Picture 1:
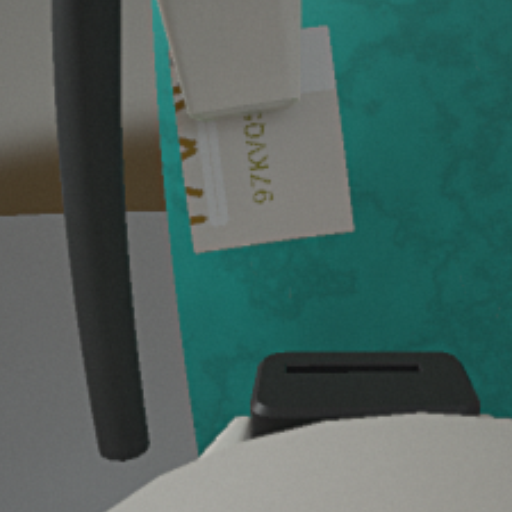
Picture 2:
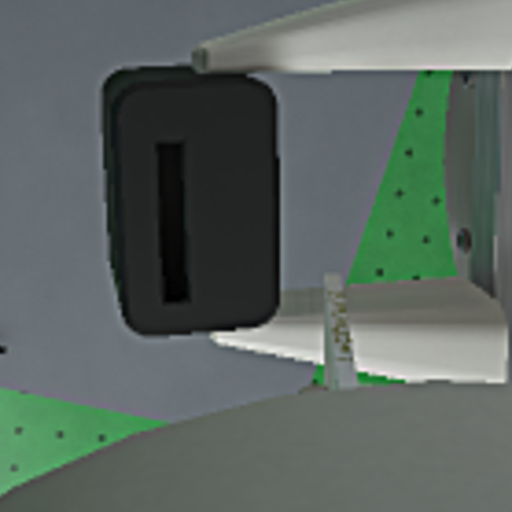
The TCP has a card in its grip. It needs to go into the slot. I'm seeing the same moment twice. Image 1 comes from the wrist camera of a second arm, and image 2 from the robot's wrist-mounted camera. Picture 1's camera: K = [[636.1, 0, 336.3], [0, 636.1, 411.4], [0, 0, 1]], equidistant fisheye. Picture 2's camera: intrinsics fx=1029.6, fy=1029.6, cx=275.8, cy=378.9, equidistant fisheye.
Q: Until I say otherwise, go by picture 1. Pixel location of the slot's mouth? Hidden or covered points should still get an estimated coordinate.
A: (353, 367)
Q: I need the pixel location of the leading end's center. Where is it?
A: (274, 241)
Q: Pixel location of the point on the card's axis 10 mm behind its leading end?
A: (265, 176)
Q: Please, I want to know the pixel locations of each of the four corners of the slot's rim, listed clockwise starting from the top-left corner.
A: (287, 363), (418, 362), (421, 371), (286, 372)
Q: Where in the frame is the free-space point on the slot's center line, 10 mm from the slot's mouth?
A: (354, 318)
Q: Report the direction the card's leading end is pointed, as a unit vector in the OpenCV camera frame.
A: [0.12, 0.95, 0.30]
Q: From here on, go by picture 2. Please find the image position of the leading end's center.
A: (331, 355)
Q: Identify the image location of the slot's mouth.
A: (173, 223)
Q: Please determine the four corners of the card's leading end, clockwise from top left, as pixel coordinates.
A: (323, 273), (339, 273), (338, 430), (323, 430)
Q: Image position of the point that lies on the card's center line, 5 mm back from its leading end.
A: (333, 372)
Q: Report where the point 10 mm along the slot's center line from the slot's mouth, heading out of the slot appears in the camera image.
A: (180, 238)
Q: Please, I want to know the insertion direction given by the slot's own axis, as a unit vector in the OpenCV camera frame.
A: [-0.21, -0.36, 0.91]
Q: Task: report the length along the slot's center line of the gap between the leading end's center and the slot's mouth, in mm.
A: 29
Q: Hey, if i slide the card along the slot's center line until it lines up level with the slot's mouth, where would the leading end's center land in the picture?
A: (284, 294)
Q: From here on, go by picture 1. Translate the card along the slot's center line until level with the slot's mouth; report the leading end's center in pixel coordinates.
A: (280, 412)
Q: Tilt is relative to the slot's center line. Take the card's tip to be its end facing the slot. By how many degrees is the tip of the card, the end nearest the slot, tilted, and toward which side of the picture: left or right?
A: 7° to the right
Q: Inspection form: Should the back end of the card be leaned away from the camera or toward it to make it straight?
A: The back end should be leaned 12° toward the camera.
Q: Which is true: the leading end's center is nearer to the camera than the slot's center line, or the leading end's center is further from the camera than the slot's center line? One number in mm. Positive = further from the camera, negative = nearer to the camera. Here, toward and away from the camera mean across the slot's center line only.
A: -18
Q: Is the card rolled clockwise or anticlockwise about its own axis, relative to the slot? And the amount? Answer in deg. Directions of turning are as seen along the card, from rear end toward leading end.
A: 1° anticlockwise
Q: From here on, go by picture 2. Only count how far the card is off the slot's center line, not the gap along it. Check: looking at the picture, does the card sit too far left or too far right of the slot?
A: Too far right
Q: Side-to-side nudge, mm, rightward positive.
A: -18 mm
